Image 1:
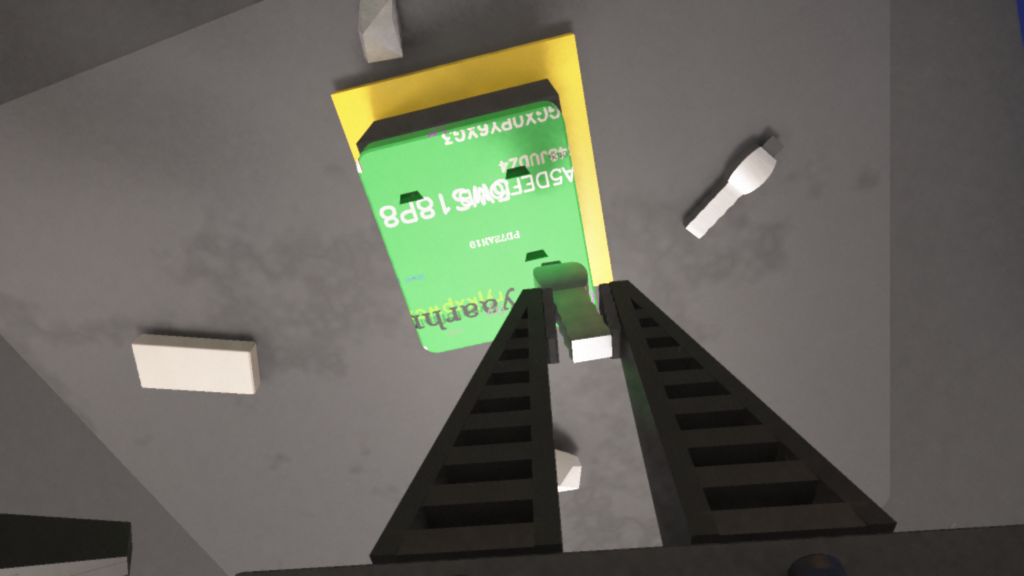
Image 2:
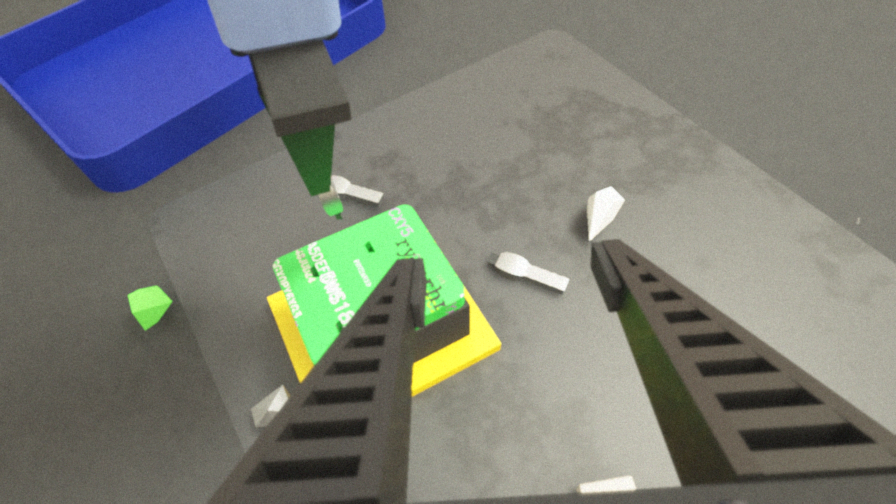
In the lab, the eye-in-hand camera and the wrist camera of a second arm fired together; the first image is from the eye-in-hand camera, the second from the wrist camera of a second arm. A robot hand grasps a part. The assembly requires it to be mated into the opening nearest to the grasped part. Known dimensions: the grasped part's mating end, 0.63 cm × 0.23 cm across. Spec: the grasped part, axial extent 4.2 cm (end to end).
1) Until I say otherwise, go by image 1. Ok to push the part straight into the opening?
No. Tilt the part's tail end 5° left and 5° away from the camera, pivoting on its tip. Twist it 7° counterclockwise, as seen from its tail end. Move the part 3.3 mm left and 7.7 mm away from the camera. Then push it straight in.
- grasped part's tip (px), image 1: [551, 265]
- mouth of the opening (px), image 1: [535, 255]
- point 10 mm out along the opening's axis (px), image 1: [538, 270]
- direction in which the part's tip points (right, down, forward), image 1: [-0.11, -0.39, 0.92]
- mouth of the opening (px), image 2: [369, 247]
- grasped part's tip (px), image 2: [338, 215]
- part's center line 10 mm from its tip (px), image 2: [330, 198]
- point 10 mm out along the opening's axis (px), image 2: [365, 233]
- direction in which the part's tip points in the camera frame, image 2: [0.14, 0.59, 0.80]
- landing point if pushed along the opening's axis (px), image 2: [349, 249]
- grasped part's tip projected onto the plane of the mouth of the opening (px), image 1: [541, 228]

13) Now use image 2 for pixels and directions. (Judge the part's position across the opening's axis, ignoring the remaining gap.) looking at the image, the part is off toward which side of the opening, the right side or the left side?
the left side

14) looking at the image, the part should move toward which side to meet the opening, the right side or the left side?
the right side
